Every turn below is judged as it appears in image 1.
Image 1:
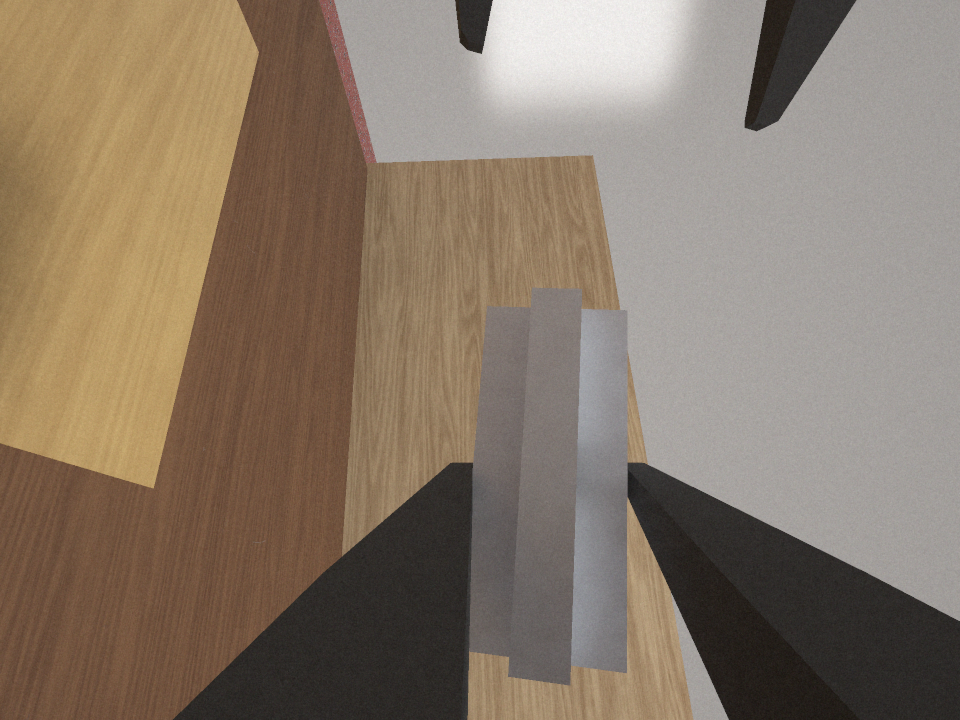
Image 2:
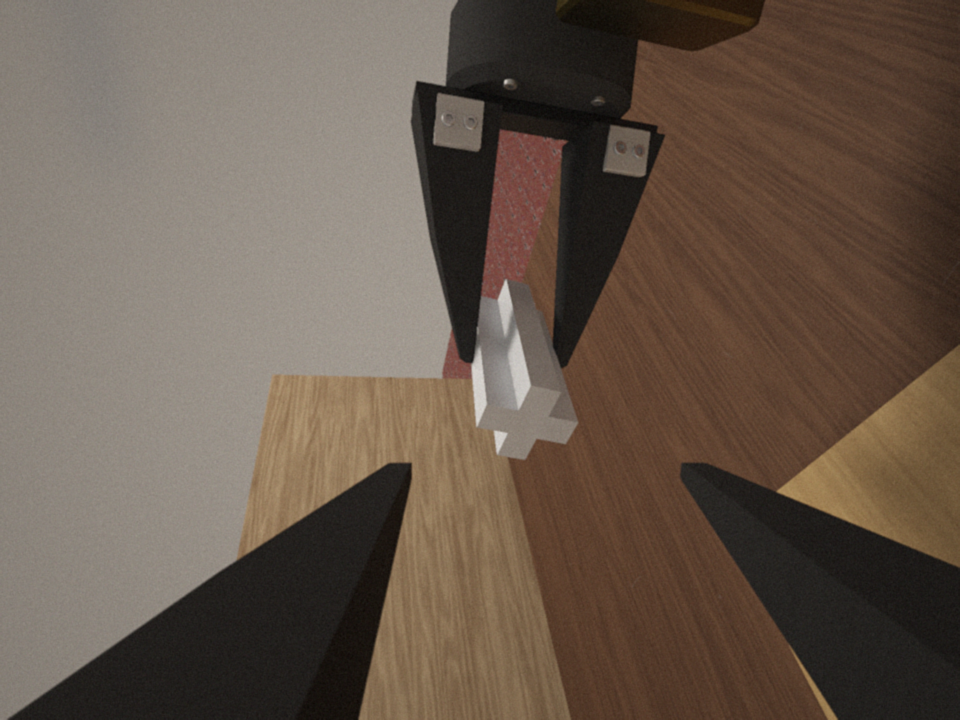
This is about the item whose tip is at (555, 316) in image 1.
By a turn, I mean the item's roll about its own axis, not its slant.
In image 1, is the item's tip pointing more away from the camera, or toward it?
Away

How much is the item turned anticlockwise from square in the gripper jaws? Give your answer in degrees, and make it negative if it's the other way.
7
